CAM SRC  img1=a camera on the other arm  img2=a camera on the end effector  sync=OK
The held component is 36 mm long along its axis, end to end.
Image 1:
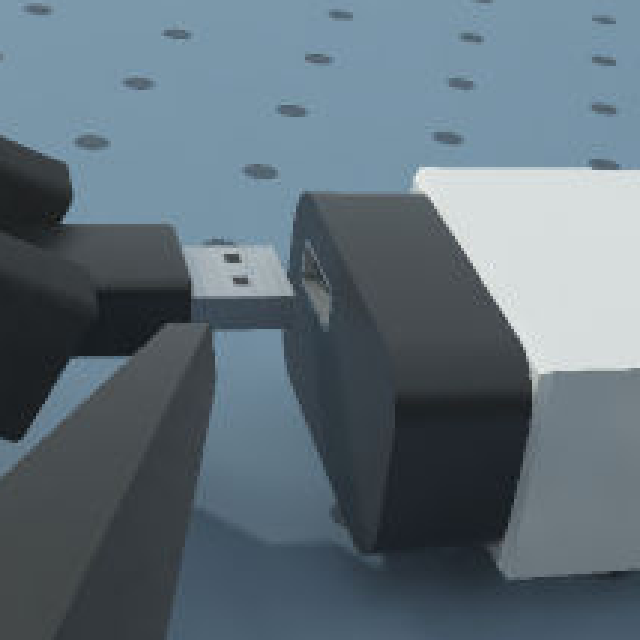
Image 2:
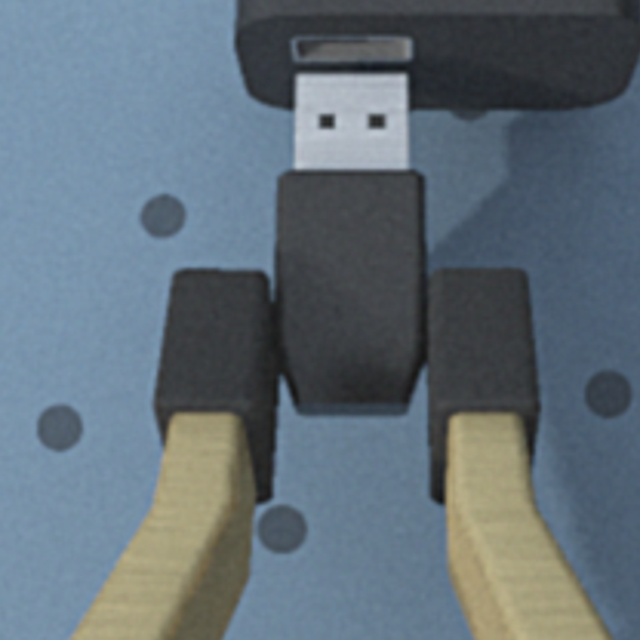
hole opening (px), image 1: (316, 285)
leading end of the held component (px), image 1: (283, 286)
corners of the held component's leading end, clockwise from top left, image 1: (275, 244), (297, 295), (292, 329), (271, 278)
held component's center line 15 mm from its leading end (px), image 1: (154, 288)
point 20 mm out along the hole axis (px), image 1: (144, 288)
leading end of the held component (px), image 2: (353, 81)
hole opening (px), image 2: (352, 49)
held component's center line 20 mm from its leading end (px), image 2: (351, 257)
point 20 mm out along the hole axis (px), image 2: (351, 221)
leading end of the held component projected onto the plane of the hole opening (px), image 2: (353, 49)
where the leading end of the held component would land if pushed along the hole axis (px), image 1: (316, 285)
